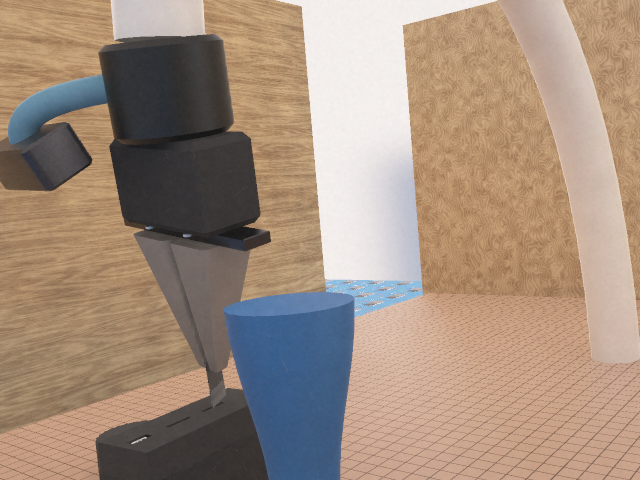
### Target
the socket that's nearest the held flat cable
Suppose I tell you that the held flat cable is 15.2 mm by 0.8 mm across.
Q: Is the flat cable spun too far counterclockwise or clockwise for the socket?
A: Counterclockwise
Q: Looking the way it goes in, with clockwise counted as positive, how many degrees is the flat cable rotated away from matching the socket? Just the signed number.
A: -13
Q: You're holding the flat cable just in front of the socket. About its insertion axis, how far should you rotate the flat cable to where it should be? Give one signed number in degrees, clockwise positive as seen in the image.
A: +13°
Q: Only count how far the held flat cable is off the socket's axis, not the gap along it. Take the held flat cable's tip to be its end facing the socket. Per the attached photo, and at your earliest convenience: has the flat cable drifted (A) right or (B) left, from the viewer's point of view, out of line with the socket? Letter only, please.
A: A
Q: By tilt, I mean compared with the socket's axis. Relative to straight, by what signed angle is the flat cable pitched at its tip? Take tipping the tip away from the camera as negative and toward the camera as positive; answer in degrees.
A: -12°
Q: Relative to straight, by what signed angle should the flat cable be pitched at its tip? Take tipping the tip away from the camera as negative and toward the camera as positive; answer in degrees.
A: +12°
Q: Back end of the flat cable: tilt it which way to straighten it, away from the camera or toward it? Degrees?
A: Away from the camera, 12°
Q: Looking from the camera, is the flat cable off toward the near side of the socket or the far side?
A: Far side
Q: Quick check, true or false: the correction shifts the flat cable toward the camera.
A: True
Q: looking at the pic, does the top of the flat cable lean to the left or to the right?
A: left
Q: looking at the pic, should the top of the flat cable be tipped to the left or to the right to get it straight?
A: right
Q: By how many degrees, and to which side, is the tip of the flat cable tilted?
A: 3° to the right
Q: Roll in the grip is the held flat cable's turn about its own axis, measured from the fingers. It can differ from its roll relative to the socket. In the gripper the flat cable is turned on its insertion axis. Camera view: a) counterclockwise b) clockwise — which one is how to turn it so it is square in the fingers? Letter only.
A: b
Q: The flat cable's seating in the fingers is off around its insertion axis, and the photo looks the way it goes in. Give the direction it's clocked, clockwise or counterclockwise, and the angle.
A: counterclockwise, 24°
